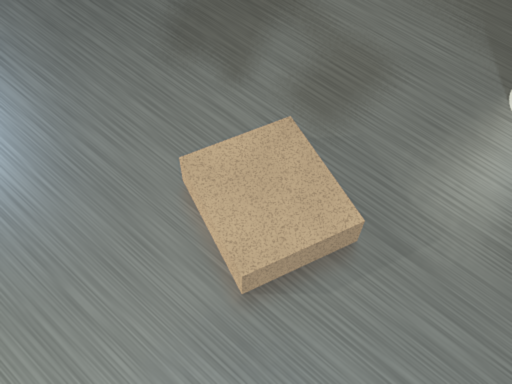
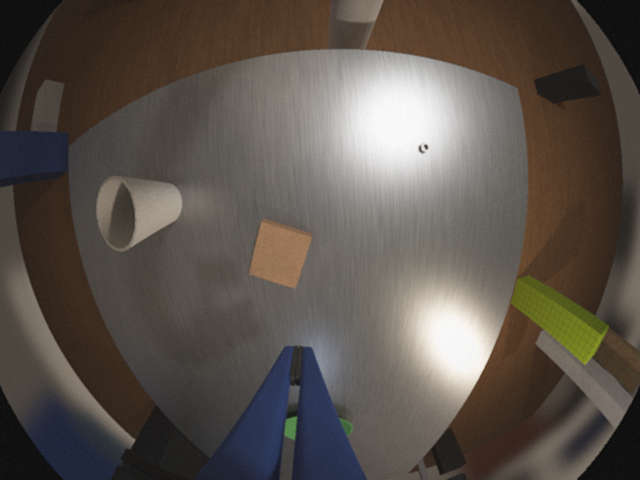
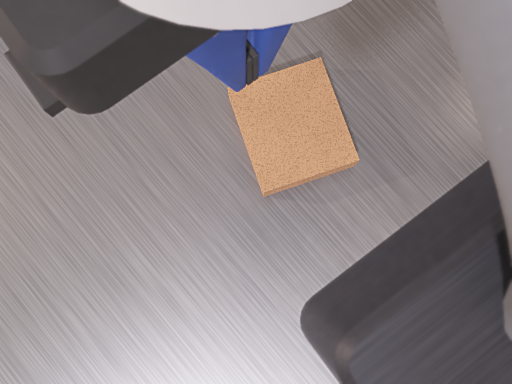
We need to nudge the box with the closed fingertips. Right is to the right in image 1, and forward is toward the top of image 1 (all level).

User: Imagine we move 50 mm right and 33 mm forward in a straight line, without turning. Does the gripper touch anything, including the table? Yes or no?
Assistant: No
